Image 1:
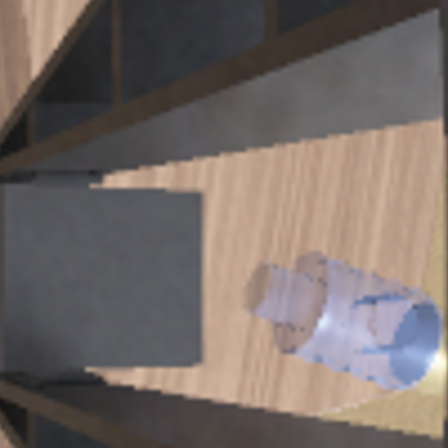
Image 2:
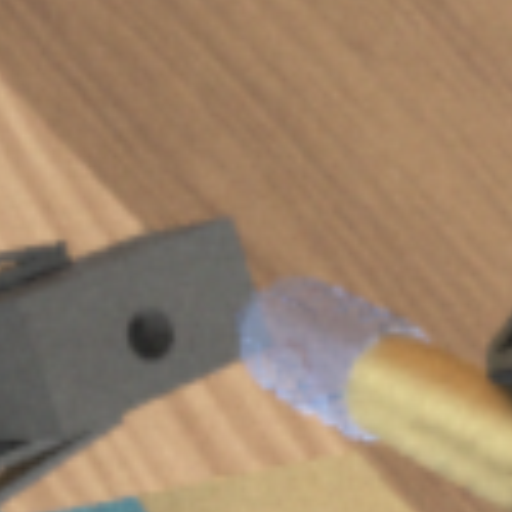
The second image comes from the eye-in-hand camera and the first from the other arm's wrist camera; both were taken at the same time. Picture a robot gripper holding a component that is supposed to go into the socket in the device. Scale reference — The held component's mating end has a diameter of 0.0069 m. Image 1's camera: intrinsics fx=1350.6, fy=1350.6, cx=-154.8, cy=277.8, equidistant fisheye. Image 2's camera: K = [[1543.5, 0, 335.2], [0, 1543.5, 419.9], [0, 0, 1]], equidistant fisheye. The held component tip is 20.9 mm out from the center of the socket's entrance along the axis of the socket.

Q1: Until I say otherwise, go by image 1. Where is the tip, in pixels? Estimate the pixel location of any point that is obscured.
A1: (257, 287)
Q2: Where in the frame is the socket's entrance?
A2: (127, 288)
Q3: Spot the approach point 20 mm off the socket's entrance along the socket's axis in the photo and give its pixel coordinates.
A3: (264, 288)
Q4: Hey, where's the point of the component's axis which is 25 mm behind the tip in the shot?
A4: (411, 342)
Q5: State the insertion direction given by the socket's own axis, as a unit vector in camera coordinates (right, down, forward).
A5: [-0.95, 0.00, -0.32]
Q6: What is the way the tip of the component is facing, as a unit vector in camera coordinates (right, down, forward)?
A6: [-0.94, -0.30, -0.16]
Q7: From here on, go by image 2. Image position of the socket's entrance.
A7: (150, 334)
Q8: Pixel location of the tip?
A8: (261, 317)
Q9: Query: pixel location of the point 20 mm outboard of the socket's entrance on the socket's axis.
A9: (240, 326)
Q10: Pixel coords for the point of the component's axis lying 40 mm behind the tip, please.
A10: (477, 428)
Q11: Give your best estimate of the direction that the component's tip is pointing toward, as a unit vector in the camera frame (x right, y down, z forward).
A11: [-0.57, -0.33, 0.75]
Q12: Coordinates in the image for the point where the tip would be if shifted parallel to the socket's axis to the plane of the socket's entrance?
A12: (166, 327)
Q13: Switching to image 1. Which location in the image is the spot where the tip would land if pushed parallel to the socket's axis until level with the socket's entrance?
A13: (116, 287)
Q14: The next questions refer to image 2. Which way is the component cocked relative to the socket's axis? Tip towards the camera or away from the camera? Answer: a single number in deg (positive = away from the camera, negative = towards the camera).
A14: 4
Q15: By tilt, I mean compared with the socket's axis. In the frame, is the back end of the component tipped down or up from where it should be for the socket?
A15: down
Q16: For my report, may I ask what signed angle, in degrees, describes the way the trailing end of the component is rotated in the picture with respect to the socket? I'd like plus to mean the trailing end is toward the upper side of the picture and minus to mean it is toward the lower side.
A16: -19°
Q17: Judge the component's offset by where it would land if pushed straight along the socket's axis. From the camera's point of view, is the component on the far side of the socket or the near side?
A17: The far side
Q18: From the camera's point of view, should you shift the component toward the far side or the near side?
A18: The near side
